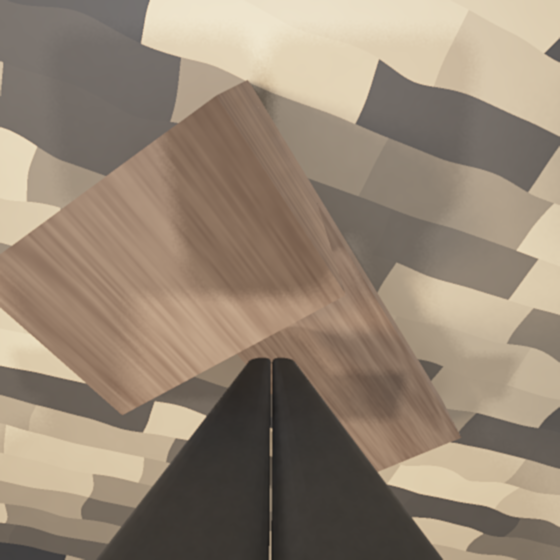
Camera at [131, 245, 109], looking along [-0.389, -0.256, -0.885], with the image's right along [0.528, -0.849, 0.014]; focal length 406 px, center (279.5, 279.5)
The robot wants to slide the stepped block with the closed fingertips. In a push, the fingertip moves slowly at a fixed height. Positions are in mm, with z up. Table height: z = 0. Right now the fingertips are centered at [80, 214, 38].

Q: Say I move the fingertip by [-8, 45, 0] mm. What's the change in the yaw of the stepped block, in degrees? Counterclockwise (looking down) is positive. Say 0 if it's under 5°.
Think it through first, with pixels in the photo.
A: The push goes from [271, 365] to [59, 302].
In the photo, it goes mostly left.
The center of mass is at [275, 294]. Projected to the push's height, it's at [275, 335].
The push's line passes below the center of mass.
Pushing left, below the center of mass, turns it clockwise.
Answer: -12

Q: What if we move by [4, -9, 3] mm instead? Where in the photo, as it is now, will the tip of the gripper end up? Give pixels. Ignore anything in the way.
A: [317, 379]
